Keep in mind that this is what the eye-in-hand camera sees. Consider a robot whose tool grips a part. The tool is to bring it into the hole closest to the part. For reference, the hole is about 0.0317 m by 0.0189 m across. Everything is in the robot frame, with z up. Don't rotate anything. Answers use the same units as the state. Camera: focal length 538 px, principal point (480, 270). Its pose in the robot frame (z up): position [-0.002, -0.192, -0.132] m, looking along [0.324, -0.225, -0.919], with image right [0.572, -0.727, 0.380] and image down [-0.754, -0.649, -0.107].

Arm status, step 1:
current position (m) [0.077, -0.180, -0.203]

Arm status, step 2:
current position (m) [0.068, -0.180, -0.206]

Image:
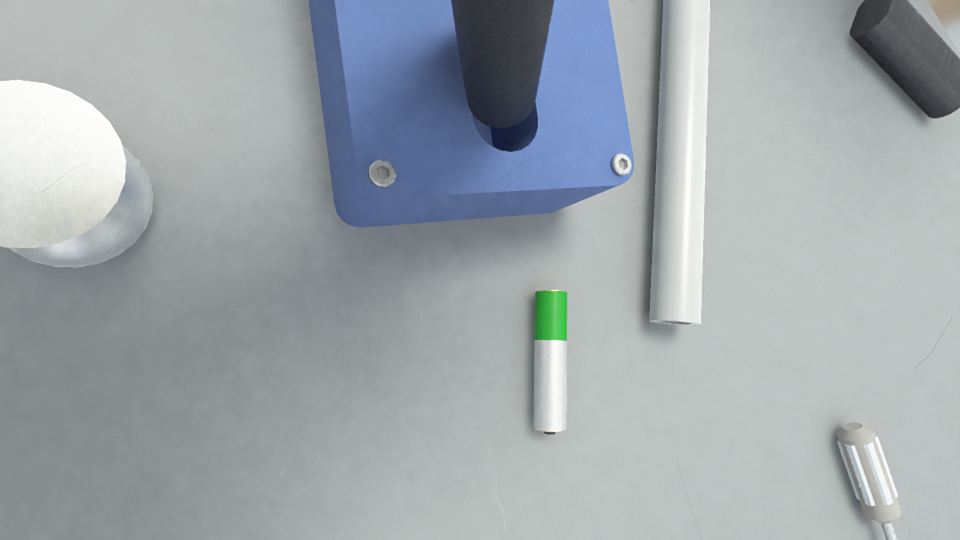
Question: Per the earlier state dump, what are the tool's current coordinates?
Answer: [0.068, -0.180, -0.206]
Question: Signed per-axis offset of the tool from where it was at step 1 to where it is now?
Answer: [-0.009, 0.000, -0.003]
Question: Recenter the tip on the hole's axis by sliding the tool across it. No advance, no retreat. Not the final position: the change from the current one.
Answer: [-0.001, -0.005, 0.000]
